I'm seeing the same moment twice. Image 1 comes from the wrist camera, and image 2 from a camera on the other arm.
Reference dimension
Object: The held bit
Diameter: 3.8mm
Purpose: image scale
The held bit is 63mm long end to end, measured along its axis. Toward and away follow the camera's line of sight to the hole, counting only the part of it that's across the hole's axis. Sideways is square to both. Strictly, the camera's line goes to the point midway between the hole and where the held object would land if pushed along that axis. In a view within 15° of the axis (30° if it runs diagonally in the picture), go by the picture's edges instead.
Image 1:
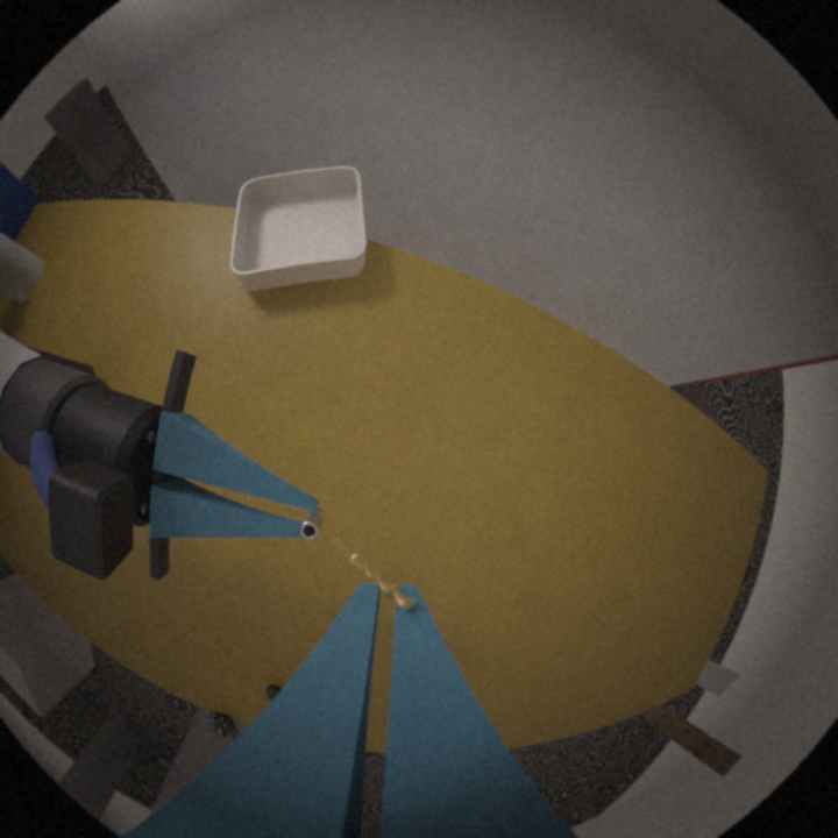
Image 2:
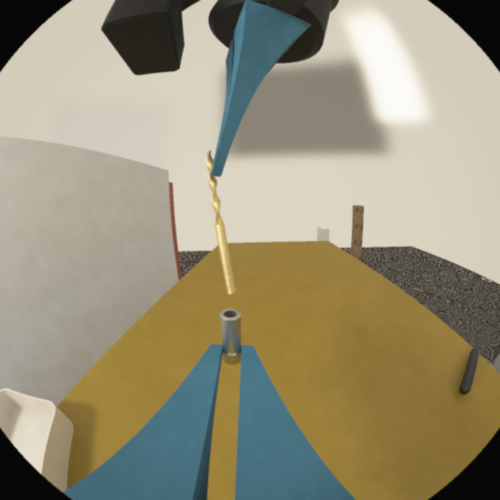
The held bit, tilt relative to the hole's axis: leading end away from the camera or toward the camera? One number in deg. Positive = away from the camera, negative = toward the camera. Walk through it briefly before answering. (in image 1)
Leading end at x=335, y=539
50 mm back along its center line: x=384, y=584
If it were straight, that would be at x=319, y=611
The difference has a component of 39.5 px toward the camera
At about 3.48 px/mm, that's 39.5 / 3.48 = 11.4 mm
Its tail end leans asin(11.4 / 50) = 13° that way, so its leading end points away from the camera
So: 13
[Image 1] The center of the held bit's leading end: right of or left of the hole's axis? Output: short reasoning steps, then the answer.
Leading end at x=335, y=539, hole at x=309, y=531
Gap along the axis ≈ 2.5 mm
Pushed straight in, it lands at x=335, y=537
Its miss has a component of 27.2 px right
Scale that way ≈ 2.59 px/mm
Offset = 27.2 / 2.59 = 10.5 mm
So: Right
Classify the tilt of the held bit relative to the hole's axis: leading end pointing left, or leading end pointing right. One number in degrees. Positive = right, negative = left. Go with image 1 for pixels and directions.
-14
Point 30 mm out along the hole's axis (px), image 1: x=293, y=563
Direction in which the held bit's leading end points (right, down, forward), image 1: [-0.47, 0.13, 0.87]
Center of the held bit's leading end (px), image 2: x=232, y=294
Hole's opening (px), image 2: x=230, y=313
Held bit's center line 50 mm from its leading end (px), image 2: x=212, y=176
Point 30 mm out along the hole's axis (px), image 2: x=227, y=228
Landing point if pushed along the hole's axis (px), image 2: x=232, y=299
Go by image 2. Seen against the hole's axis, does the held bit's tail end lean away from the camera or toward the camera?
Away
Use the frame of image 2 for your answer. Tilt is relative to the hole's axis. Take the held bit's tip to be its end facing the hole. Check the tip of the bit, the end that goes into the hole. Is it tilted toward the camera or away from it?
Toward the camera
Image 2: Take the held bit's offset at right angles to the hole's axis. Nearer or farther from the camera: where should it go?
nearer
